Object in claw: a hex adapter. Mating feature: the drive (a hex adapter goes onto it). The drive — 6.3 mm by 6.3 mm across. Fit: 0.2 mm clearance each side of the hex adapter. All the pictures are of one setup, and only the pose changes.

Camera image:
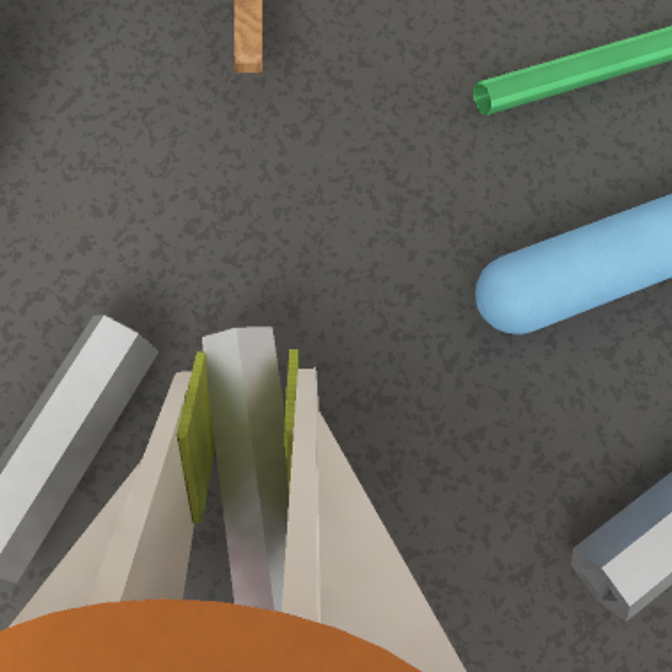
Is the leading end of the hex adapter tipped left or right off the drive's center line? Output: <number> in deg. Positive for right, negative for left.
-8
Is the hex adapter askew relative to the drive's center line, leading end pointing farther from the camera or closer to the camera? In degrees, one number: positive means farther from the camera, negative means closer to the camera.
-2
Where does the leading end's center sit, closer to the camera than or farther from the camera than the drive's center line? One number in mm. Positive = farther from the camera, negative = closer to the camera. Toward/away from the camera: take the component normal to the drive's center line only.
-0.5
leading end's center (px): [237, 335]
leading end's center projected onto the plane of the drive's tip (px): [240, 66]
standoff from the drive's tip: 61.2 mm

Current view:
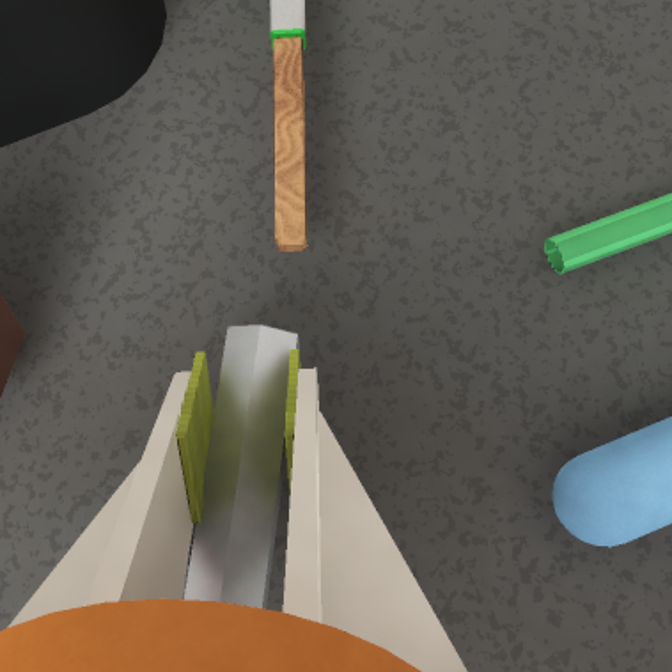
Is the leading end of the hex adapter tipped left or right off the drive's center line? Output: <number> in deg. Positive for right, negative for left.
8
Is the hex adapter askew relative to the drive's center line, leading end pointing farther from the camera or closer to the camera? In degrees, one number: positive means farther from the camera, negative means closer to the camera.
0
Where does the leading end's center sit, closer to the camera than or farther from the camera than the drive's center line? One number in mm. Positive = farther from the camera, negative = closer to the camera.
-2.9
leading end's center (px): [264, 334]
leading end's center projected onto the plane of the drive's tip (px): [264, 243]
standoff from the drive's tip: 19.1 mm

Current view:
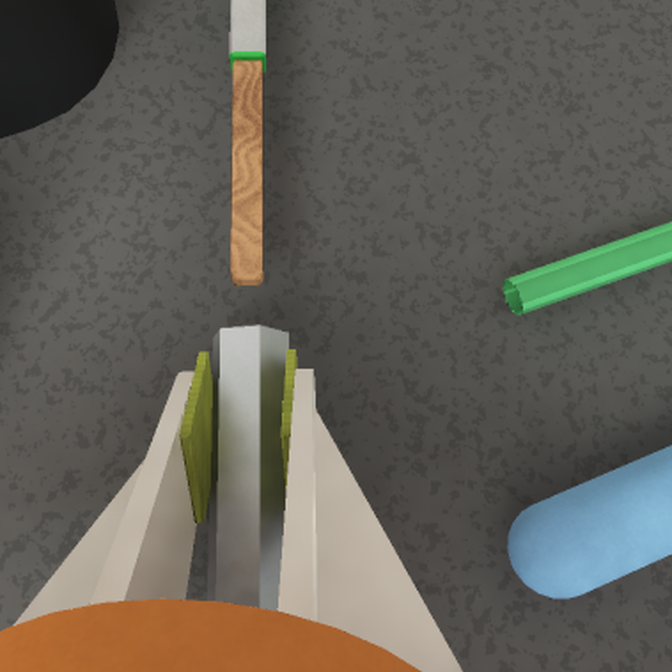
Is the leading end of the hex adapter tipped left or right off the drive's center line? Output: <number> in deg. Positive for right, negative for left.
0
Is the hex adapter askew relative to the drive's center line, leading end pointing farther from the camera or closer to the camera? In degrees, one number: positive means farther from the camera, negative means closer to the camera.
0
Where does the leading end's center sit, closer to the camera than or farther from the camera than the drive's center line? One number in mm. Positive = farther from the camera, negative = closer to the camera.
1.4
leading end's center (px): [250, 334]
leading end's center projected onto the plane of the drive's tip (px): [250, 284]
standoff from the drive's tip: 10.2 mm

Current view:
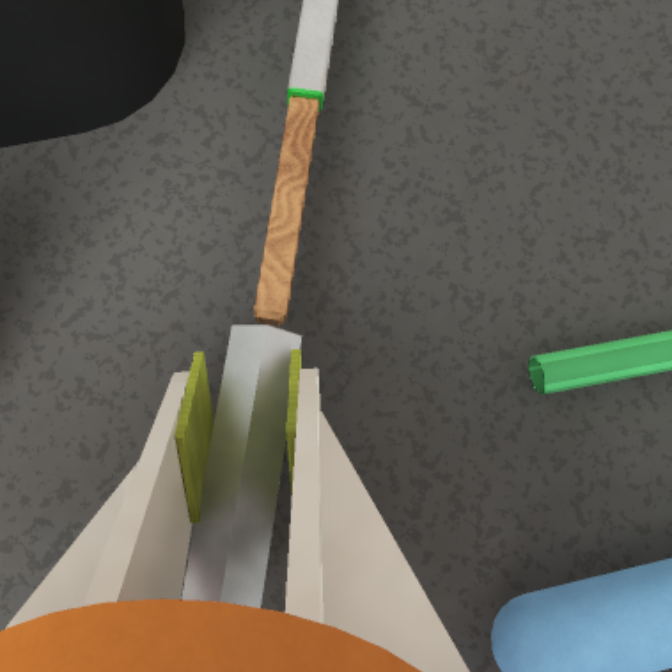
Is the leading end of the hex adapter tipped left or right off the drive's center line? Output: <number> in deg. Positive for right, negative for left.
0
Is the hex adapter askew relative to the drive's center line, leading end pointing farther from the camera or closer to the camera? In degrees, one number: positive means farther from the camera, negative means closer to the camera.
0
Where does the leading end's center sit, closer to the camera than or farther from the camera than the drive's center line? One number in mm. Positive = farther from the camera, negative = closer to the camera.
0.0
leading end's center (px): [267, 334]
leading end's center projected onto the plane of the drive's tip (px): [269, 321]
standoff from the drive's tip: 2.7 mm

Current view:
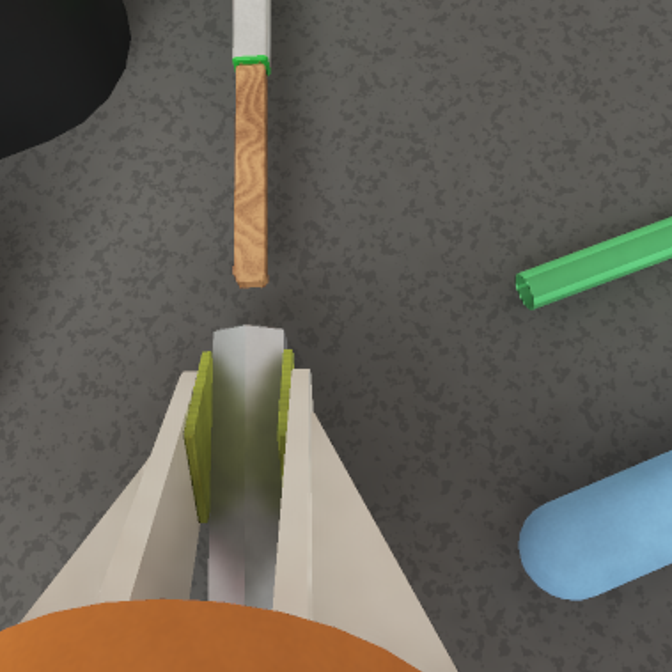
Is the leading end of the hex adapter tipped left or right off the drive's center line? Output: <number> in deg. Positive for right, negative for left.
0
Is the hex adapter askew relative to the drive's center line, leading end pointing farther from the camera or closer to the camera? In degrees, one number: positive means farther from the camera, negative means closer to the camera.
0
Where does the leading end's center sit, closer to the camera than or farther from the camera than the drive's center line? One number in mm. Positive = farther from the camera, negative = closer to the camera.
0.0
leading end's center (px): [250, 334]
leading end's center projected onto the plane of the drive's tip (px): [251, 284]
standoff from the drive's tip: 10.3 mm

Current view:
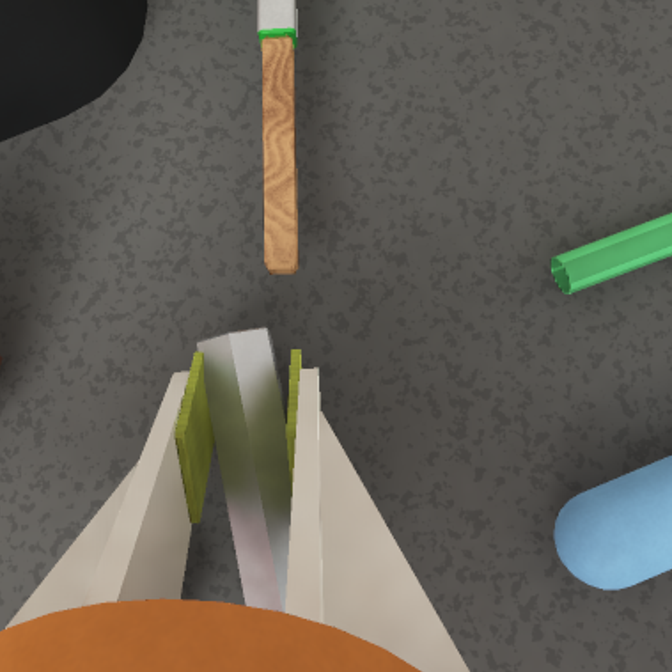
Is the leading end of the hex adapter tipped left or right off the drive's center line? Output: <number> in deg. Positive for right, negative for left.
-11
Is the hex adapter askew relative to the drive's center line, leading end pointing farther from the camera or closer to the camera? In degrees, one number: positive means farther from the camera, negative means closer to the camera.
-4
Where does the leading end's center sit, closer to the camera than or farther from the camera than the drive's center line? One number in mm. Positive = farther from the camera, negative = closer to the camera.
2.3
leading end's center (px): [234, 336]
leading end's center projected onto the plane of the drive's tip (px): [234, 274]
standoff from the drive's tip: 12.2 mm
